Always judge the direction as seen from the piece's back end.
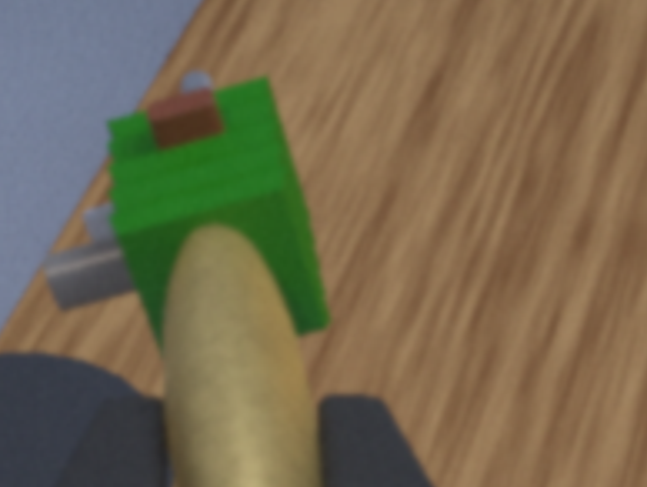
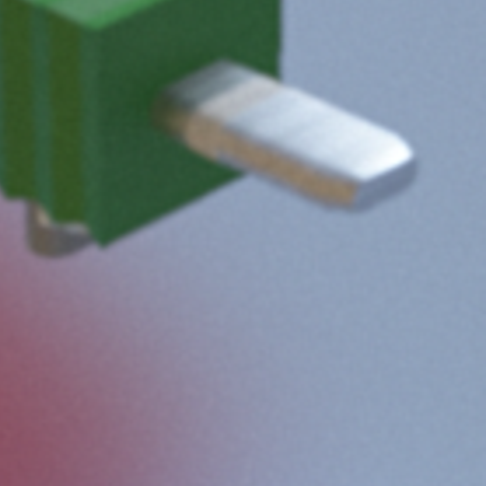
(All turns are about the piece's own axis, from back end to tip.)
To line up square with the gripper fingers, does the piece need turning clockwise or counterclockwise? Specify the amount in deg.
15.3 deg clockwise
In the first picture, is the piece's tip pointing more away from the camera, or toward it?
away
